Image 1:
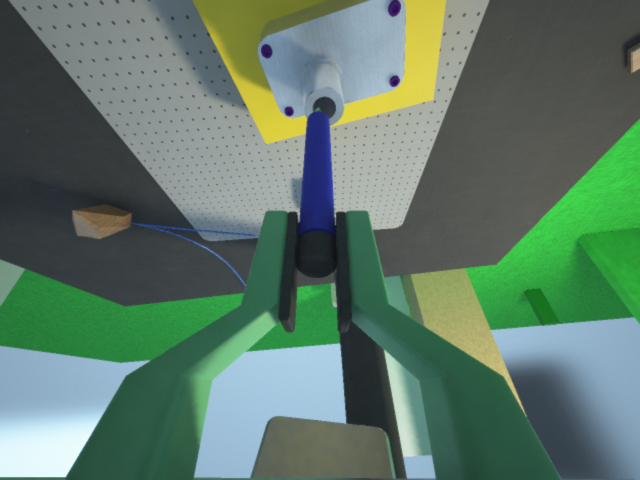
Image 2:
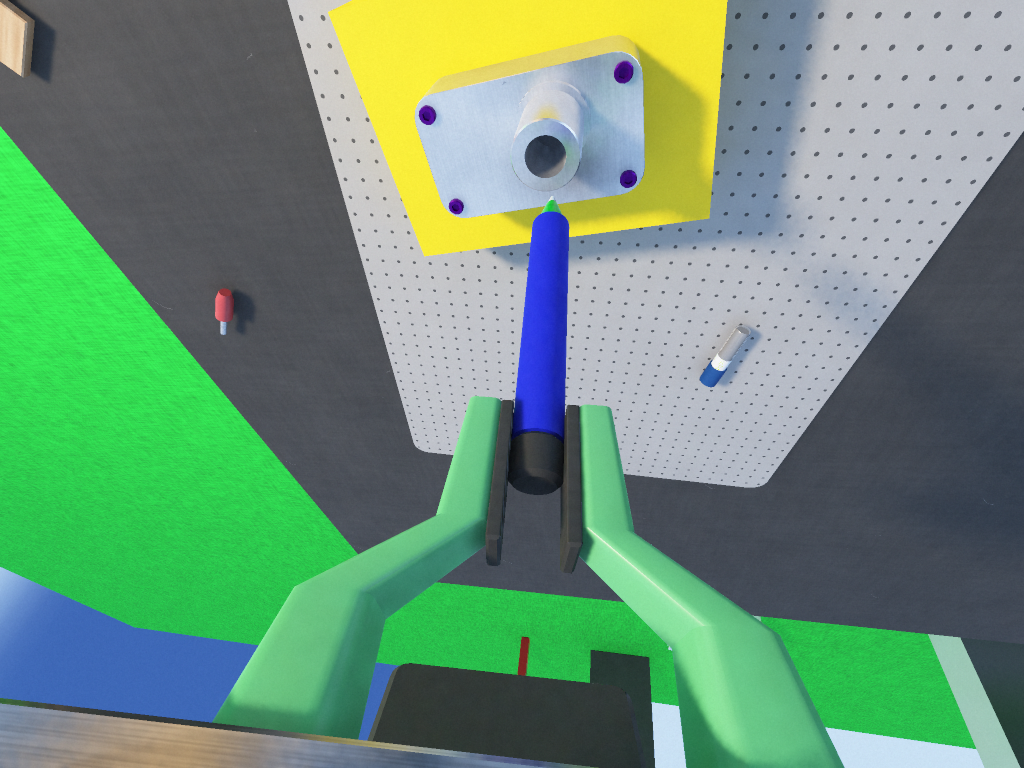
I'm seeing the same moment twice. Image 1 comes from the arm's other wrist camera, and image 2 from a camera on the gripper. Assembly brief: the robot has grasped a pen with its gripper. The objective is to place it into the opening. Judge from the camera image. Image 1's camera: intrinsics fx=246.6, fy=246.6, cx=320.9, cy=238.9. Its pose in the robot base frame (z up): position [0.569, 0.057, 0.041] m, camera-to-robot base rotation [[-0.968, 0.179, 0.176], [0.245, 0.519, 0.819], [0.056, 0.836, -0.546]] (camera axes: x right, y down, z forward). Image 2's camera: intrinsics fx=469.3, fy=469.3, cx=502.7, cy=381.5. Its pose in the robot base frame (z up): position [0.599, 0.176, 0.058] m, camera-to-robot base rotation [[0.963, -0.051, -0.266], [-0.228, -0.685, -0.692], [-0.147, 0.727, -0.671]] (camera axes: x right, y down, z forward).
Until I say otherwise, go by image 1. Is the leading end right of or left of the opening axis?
Left
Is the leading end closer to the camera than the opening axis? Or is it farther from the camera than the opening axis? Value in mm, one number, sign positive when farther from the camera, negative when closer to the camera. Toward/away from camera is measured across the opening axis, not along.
-6.5
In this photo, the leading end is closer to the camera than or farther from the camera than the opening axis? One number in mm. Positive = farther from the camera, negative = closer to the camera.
-6.5
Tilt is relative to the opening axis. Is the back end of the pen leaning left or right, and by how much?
Left, 2.3°
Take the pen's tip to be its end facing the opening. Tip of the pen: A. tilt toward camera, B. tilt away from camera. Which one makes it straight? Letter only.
A
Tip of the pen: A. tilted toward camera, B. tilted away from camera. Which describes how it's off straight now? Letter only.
B
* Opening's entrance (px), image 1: (324, 108)
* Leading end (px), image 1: (318, 108)
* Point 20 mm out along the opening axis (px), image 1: (327, 132)
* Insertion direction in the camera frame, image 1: [-0.06, -0.84, 0.55]
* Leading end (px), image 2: (552, 197)
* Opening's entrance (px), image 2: (545, 157)
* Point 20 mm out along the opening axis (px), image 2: (538, 188)
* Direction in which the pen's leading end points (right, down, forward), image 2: [0.10, -0.80, 0.59]
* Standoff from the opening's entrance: 11.1 mm
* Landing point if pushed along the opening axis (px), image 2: (555, 180)
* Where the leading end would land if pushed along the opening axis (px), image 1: (317, 96)
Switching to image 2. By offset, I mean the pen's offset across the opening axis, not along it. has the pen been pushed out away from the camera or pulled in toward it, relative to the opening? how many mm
pushed out away from the camera, 5.8 mm
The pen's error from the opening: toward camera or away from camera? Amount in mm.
Away from camera, 5.8 mm.
